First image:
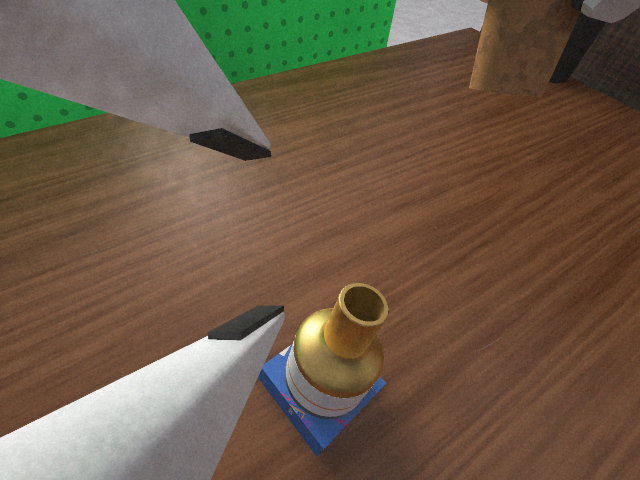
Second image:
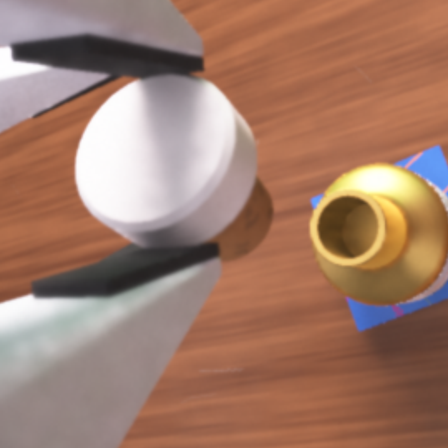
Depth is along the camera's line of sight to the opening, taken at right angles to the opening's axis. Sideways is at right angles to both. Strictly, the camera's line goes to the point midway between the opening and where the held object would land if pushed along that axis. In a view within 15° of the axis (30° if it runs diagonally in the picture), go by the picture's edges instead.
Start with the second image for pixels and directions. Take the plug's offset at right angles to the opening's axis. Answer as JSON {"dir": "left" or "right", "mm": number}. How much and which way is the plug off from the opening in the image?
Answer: {"dir": "right", "mm": 3}
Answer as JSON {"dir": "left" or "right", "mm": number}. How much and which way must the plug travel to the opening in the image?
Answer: {"dir": "left", "mm": 3}
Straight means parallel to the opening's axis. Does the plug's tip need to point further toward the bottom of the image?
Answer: No
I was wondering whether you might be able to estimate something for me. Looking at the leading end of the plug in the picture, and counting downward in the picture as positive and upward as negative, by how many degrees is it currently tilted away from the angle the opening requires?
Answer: +17°
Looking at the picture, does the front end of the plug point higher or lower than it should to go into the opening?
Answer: lower
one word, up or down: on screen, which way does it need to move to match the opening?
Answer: up
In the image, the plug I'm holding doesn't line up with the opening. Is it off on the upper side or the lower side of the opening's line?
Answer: lower
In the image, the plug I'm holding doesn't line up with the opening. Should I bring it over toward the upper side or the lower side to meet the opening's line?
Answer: upper
